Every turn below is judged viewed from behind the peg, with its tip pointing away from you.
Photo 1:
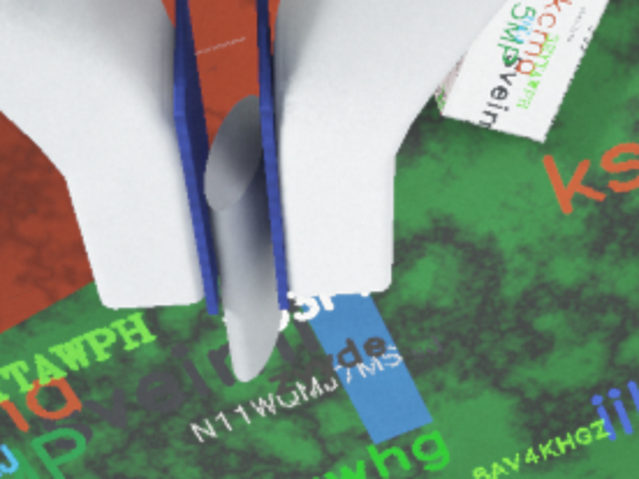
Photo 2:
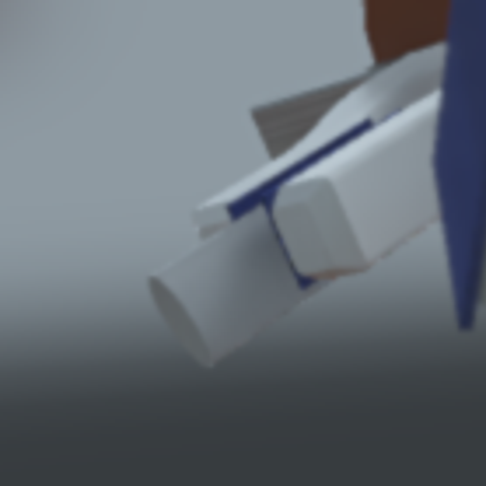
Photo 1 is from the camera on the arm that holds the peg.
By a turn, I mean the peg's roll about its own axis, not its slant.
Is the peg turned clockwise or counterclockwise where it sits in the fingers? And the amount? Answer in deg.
Clockwise, 15°
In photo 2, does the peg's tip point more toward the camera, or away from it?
Toward
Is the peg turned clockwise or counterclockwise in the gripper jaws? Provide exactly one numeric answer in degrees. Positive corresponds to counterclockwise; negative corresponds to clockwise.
-15
